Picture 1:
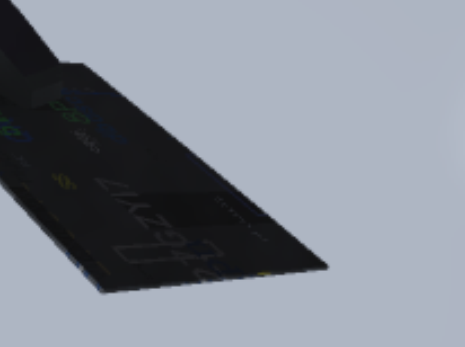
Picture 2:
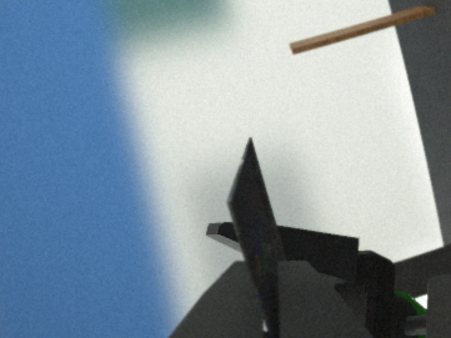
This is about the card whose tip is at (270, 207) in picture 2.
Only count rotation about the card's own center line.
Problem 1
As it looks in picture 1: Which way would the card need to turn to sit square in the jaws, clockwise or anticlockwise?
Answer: Anticlockwise
